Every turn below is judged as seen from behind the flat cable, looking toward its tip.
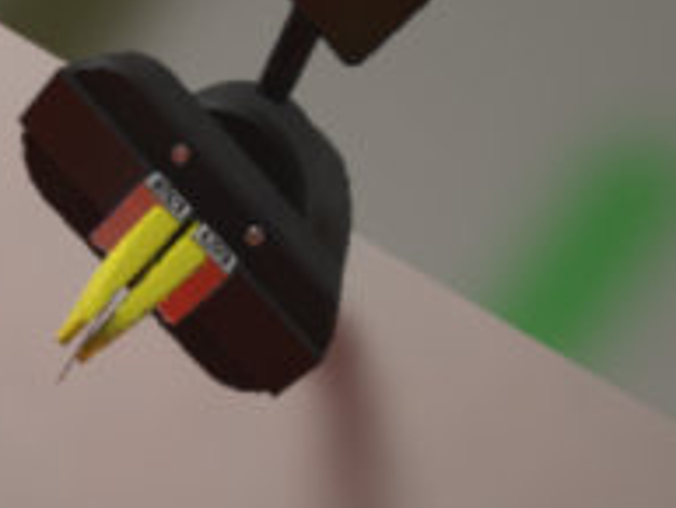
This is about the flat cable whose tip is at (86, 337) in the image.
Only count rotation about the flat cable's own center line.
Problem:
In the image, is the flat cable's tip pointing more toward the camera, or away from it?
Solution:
Toward

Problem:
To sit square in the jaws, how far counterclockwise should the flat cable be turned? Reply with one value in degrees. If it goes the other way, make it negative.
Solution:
13

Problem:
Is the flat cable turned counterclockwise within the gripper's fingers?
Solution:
No
